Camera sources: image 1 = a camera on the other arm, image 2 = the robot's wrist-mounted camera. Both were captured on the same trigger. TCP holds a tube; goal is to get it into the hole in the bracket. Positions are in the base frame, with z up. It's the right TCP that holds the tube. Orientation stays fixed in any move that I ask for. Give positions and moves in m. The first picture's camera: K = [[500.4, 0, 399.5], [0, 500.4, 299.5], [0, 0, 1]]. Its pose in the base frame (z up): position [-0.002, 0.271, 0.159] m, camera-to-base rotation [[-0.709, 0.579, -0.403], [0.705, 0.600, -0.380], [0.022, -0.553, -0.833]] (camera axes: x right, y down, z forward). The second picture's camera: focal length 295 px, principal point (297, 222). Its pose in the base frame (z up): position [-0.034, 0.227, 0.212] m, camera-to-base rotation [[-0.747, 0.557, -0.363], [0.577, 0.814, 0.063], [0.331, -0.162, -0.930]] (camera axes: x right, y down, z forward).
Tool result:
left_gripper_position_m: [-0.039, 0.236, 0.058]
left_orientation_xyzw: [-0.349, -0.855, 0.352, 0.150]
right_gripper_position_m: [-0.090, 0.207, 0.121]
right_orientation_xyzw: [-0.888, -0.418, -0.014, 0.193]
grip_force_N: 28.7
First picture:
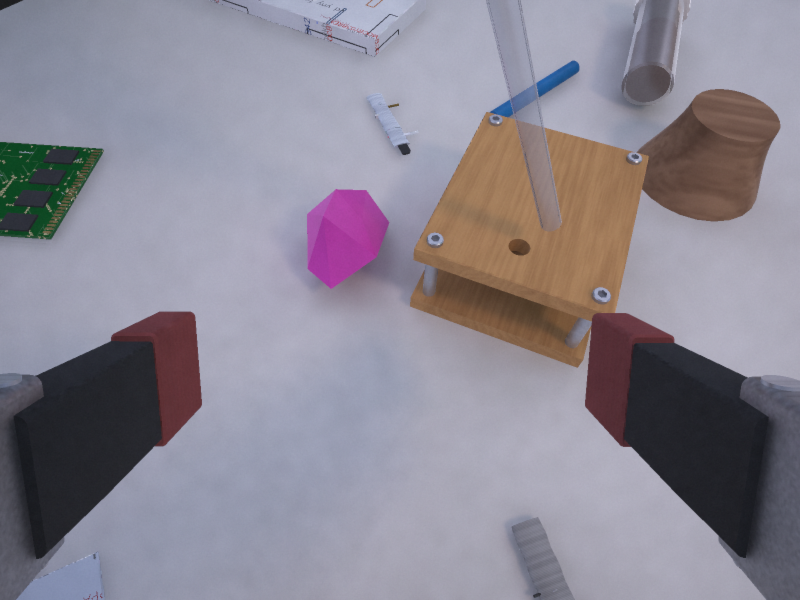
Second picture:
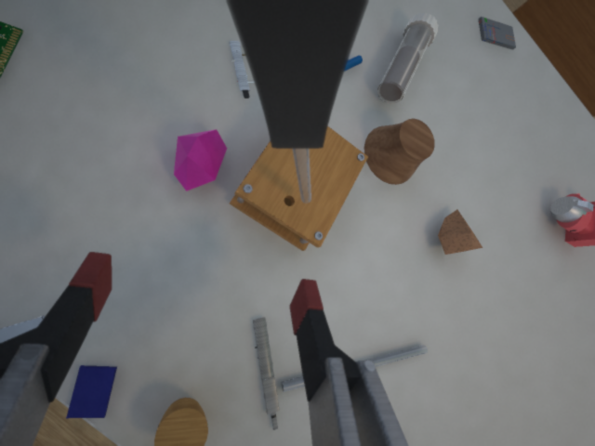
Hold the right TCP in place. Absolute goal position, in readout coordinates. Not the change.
[-0.090, 0.207, 0.121]

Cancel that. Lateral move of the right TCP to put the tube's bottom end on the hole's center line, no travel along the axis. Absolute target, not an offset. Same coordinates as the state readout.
[-0.084, 0.202, 0.121]
